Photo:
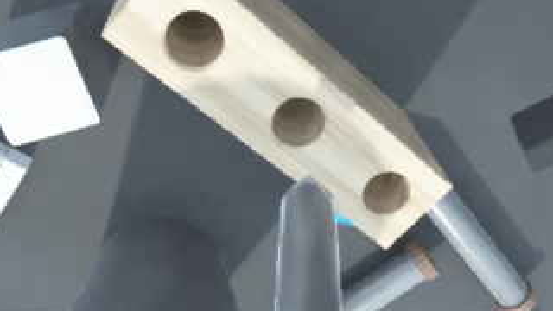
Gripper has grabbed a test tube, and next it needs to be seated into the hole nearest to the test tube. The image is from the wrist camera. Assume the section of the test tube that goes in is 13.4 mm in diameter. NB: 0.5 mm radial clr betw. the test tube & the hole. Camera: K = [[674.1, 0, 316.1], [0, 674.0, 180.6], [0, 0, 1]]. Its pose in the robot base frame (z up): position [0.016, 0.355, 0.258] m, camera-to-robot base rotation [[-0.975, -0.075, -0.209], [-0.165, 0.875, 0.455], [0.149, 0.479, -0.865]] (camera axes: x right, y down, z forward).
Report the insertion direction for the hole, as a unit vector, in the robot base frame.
[0.00, 0.00, -1.00]
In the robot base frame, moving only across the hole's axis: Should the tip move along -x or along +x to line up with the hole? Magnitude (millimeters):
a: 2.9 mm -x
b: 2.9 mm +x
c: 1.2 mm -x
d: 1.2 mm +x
b
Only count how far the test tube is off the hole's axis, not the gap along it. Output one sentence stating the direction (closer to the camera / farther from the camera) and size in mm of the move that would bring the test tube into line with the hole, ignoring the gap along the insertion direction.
Move it 11.1 mm closer to the camera.
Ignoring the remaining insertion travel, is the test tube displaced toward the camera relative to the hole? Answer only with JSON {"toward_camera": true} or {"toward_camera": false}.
{"toward_camera": false}
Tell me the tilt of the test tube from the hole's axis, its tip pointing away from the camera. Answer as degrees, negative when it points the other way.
-1
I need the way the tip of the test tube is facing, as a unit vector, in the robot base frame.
[-0.13, -0.08, -0.99]
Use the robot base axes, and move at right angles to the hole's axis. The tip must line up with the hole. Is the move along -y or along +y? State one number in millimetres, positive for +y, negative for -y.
-10.8
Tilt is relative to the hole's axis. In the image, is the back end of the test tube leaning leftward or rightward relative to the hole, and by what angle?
Leftward, 9°
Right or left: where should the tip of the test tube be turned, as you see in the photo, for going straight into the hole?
left
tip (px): (308, 179)
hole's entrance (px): (299, 124)
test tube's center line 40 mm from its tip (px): (308, 282)
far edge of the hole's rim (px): (306, 147)
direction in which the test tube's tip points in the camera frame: [-0.01, -0.54, 0.84]
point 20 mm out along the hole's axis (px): (309, 158)
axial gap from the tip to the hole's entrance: 10.6 mm
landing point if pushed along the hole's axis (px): (303, 161)
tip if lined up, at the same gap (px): (304, 141)
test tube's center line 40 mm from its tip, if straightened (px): (335, 271)
